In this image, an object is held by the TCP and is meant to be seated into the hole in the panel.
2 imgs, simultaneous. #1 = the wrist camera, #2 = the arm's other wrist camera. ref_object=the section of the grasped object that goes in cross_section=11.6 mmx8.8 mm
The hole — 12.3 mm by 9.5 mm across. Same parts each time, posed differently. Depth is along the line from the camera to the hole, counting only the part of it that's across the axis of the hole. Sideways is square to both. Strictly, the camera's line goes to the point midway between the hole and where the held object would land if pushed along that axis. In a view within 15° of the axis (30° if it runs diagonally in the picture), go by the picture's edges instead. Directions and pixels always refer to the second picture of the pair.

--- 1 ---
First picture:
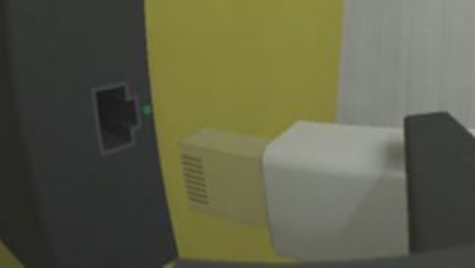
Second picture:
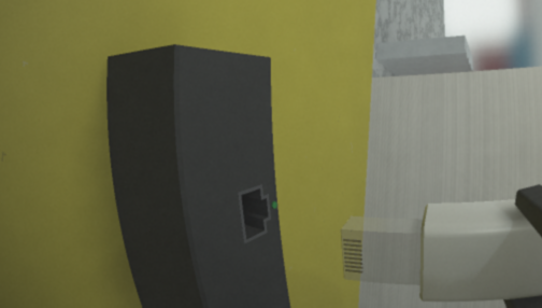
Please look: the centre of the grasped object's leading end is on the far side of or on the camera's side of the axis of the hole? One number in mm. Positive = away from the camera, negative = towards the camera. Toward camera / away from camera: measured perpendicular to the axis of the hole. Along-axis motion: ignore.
-4.8

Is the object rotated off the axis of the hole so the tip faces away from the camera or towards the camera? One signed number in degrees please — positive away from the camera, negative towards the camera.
-8

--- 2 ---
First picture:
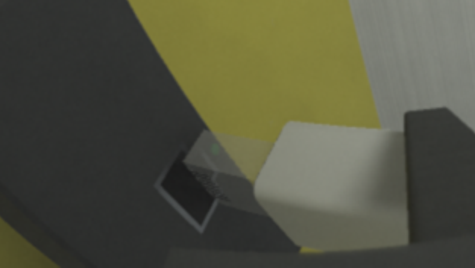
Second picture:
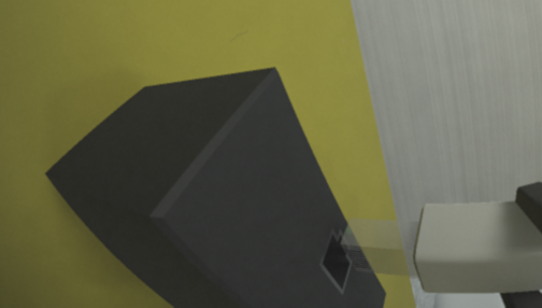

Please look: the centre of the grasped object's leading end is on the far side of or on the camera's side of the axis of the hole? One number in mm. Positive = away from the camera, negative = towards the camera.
0.6

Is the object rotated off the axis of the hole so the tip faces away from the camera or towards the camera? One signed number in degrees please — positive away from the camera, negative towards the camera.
1

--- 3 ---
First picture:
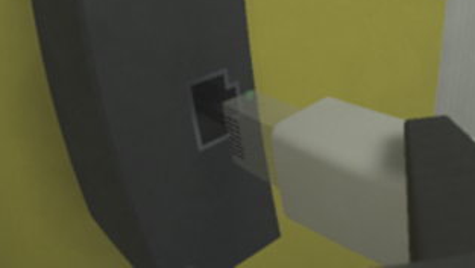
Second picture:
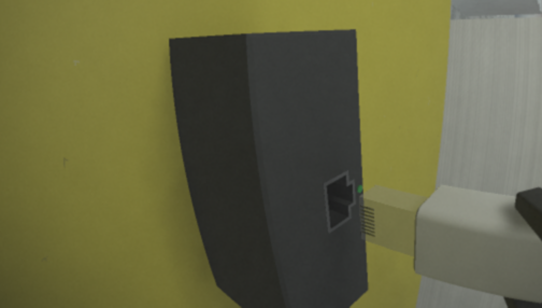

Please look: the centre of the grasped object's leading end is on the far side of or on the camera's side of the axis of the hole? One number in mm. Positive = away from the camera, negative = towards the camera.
0.0

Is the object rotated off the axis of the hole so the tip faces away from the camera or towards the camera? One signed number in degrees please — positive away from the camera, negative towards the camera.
0

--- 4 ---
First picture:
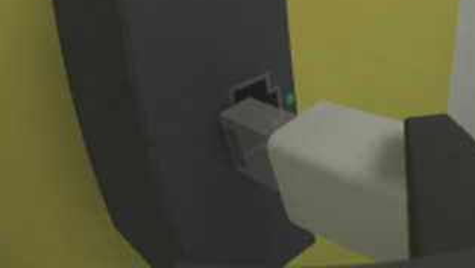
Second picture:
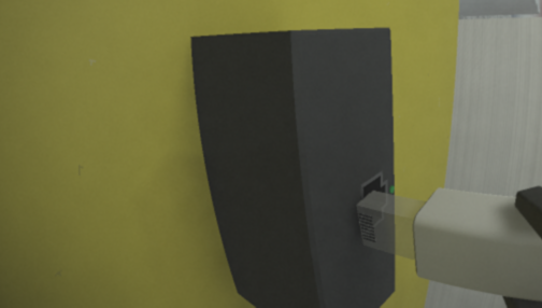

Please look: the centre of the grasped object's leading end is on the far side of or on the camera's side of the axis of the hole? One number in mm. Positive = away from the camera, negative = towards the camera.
-2.4

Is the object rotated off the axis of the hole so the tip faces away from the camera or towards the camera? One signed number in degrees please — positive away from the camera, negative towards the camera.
1

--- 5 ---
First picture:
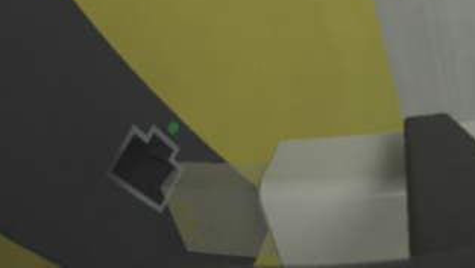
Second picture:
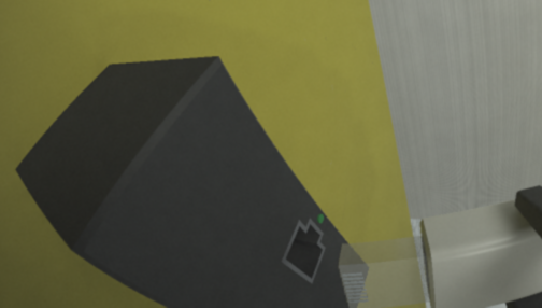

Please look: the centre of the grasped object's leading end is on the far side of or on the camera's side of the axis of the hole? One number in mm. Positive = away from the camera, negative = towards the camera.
-0.7

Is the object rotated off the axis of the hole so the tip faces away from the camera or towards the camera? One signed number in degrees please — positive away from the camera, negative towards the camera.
-12
